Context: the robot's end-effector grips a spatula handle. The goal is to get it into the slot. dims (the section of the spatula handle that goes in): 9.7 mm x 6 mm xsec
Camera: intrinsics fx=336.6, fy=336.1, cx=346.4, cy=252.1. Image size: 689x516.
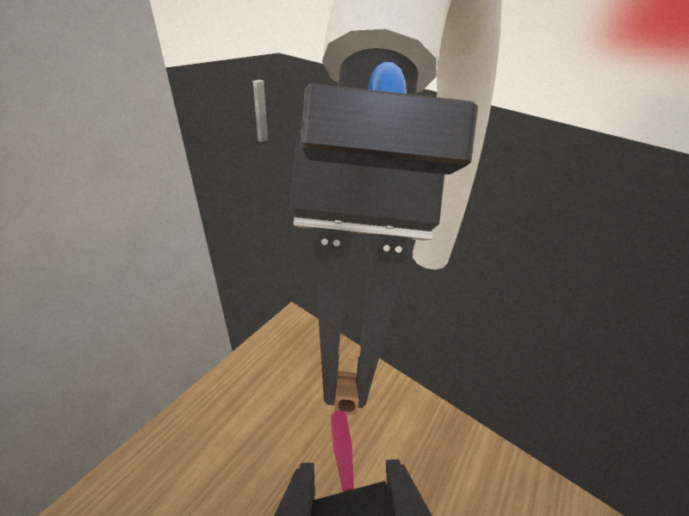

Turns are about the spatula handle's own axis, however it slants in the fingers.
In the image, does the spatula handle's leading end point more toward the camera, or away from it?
away
